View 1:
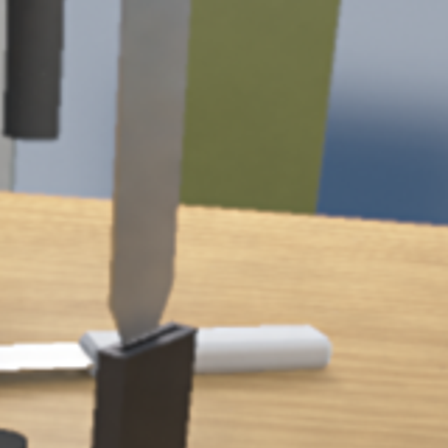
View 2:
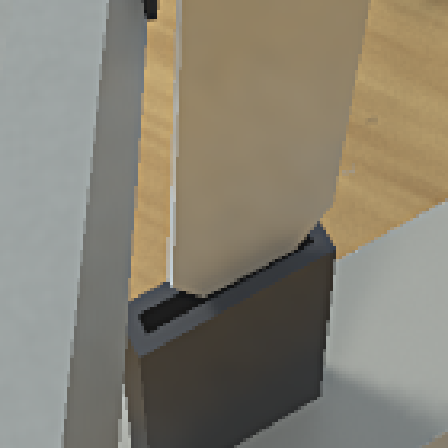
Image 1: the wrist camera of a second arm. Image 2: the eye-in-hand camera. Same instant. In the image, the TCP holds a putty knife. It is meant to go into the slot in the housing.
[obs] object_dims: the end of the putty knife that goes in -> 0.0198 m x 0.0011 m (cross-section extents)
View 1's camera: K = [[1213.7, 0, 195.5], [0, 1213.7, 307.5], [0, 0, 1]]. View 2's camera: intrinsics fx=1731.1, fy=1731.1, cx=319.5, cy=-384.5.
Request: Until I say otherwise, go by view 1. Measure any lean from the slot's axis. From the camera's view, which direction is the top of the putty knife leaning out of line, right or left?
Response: Left
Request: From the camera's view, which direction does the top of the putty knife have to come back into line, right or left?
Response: Right
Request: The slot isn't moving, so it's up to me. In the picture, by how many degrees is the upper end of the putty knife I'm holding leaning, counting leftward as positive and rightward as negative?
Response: 2°
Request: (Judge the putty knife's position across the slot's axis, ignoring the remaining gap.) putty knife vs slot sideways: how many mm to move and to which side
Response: 1.8 mm, right
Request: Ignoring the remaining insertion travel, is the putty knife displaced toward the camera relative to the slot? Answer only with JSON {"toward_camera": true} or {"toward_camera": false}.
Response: {"toward_camera": true}
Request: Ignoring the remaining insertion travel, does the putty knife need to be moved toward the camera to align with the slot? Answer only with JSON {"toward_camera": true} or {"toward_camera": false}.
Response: {"toward_camera": false}
